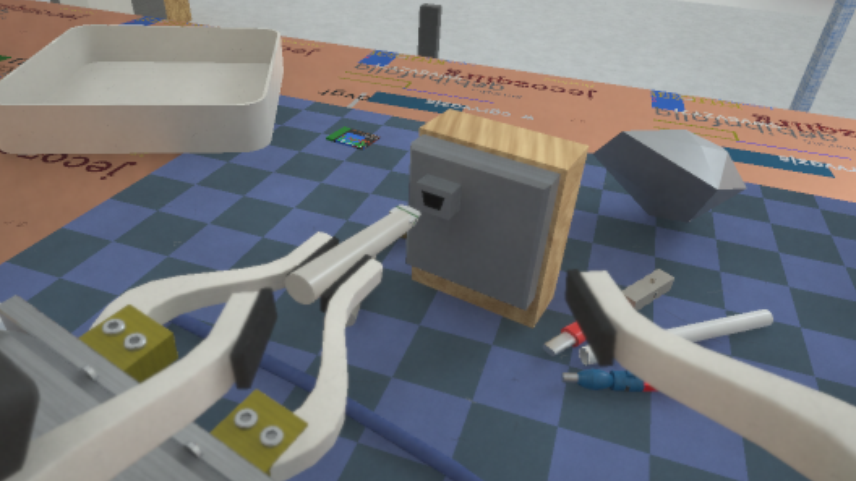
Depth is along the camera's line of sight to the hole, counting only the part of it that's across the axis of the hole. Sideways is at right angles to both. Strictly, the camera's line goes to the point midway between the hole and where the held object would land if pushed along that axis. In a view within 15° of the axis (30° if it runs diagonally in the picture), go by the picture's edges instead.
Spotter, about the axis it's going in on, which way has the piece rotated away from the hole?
Clockwise

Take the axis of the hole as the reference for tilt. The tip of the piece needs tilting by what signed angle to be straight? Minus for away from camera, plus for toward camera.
+5.3°

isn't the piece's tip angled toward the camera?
no

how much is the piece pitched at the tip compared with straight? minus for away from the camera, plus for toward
-5.3°

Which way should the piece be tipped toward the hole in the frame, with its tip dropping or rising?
rising

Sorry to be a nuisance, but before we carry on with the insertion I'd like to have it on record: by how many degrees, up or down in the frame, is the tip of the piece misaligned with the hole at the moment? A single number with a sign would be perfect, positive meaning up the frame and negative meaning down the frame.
-3.2°

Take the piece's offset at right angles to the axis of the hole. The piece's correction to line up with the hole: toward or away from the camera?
Toward

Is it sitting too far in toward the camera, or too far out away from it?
Too far out away from it

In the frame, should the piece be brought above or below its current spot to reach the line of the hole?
Below

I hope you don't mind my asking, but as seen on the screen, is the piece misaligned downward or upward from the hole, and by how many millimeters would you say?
Upward, 1.3 mm

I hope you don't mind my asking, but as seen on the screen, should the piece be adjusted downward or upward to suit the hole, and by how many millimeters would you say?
Downward, 1.3 mm
